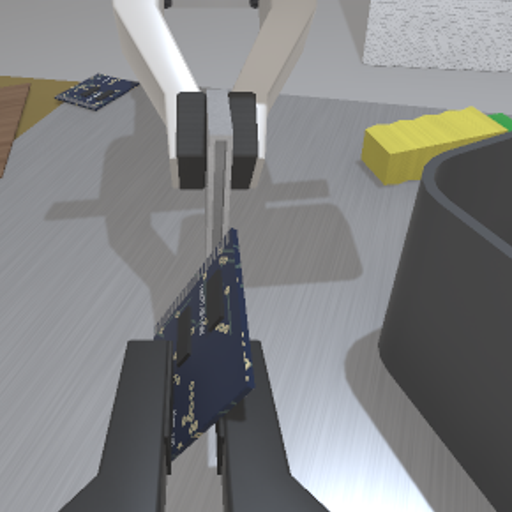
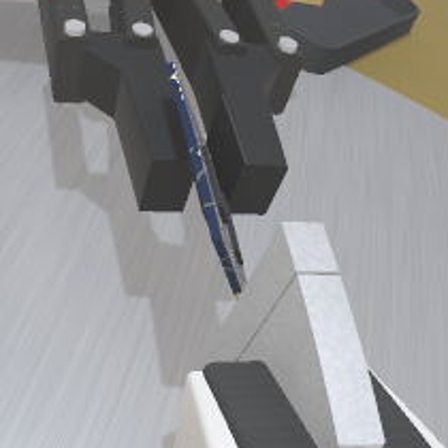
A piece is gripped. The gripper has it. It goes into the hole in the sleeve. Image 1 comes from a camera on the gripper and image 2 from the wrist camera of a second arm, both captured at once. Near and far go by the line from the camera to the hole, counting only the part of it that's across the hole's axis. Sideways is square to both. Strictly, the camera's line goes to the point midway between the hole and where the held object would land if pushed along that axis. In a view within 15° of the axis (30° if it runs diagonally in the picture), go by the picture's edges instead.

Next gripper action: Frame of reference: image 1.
Turn the piece 29° anticlockwise, as seen from its back end. Move the piece 7.3 mm to the right and 13.8 mm toward the viewer. Then guide it straight in.
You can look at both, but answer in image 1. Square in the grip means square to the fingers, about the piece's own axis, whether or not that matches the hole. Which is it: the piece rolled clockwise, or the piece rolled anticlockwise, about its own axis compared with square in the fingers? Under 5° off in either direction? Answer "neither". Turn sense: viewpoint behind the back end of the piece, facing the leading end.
Clockwise
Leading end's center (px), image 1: x=192, y=281
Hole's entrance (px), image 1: x=218, y=213
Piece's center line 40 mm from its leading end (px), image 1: x=191, y=428
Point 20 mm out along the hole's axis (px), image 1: x=221, y=265
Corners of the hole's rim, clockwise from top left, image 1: x=215, y=140, x=226, y=140, x=220, y=271, x=210, y=271
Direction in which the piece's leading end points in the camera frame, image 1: [0.00, -0.62, 0.78]
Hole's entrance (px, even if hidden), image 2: x=243, y=318
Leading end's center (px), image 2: x=241, y=302
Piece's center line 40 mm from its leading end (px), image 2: x=200, y=140
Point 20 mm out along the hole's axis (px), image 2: x=218, y=211
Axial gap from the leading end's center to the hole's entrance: 11.3 mm
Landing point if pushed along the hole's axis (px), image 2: x=253, y=360
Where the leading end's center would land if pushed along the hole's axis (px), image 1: x=192, y=253
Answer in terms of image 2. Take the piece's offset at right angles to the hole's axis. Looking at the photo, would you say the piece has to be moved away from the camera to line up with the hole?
No
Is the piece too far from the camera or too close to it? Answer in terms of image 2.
Too far from the camera, by 15.6 mm.
